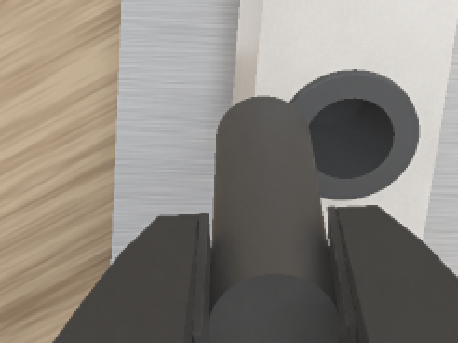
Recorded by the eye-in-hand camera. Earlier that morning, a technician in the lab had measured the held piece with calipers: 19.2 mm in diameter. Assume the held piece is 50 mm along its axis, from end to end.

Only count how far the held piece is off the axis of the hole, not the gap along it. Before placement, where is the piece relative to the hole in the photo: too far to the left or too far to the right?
It's too far to the left.

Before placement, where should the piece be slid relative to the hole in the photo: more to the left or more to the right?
It should be slid more to the right.

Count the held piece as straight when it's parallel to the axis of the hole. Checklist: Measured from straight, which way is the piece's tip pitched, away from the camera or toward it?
The tip is pitched 2° away from the camera.

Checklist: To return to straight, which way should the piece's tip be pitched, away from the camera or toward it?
The tip should be pitched 2° toward the camera.

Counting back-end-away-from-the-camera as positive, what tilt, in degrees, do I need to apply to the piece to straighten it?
2 degrees

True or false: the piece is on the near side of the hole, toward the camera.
True

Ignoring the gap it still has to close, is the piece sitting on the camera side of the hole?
Yes

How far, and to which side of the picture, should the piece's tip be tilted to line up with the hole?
5° to the left

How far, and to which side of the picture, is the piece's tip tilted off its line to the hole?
5° to the right

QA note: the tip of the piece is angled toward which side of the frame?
Right
